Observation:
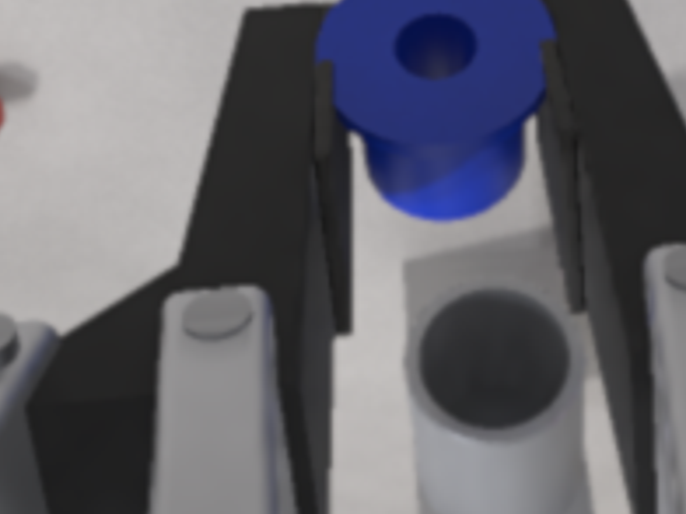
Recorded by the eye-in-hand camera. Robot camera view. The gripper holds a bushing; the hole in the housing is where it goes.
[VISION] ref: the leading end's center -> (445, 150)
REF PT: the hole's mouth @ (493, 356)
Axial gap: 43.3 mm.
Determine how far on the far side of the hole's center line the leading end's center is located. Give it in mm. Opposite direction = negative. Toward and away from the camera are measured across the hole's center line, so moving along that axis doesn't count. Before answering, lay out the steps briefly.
Leading end at (445, 150), hole at (493, 356)
Gap along the axis ≈ 43.3 mm
Pushed straight in, it lands at (465, 368)
Its miss has a component of 9.5 px closer to the camera
Scale that way ≈ 8.12 px/mm
Offset = 9.5 / 8.12 = 1.2 mm
Answer: -1.2
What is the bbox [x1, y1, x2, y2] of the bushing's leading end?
[364, 84, 527, 221]
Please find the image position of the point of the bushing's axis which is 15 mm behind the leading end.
(436, 52)
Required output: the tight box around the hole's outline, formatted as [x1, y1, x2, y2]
[418, 288, 570, 429]
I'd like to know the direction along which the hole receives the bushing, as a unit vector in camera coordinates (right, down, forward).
[0.05, 0.70, 0.71]
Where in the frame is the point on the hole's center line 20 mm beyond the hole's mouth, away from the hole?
(488, 265)
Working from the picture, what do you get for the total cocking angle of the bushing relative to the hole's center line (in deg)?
0 degrees
